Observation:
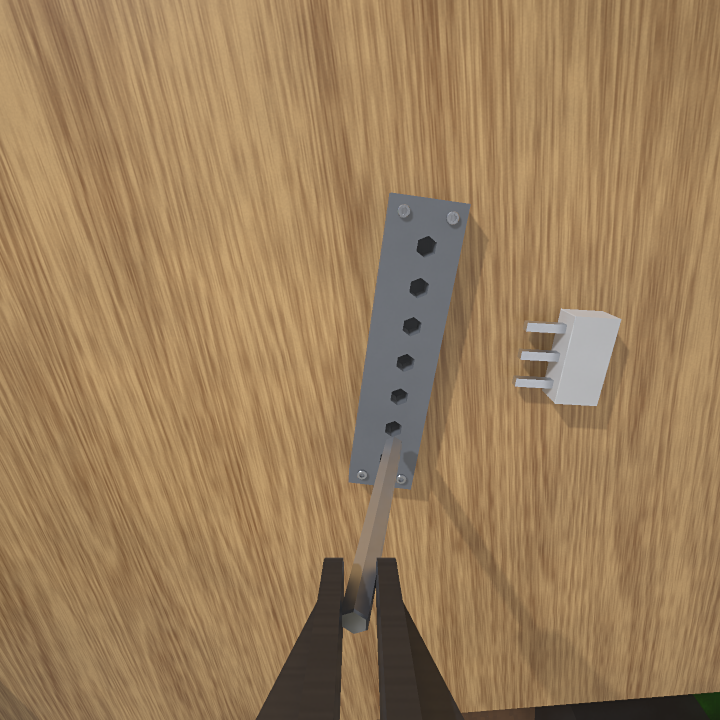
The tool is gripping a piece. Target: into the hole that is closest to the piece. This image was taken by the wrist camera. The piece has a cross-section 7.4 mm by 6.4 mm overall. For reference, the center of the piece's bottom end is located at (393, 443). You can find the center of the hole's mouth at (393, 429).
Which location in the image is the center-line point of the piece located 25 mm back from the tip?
(386, 477)
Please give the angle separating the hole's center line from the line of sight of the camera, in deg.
30
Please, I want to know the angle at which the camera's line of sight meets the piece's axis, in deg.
29
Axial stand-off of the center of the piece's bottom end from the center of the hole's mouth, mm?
8.4 mm
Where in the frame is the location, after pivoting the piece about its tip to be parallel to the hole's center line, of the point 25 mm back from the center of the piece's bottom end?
(399, 481)
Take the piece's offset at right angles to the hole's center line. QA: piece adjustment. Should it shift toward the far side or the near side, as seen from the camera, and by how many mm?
Near side, 2.2 mm
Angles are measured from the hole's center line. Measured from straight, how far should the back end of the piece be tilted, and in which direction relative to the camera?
4°, away from the camera
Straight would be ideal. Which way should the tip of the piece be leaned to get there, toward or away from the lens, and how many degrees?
Toward the lens, 4°
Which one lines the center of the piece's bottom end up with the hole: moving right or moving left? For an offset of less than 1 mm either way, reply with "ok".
ok
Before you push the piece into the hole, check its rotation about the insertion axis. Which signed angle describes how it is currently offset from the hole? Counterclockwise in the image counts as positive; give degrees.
+8°
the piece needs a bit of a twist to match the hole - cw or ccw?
cw
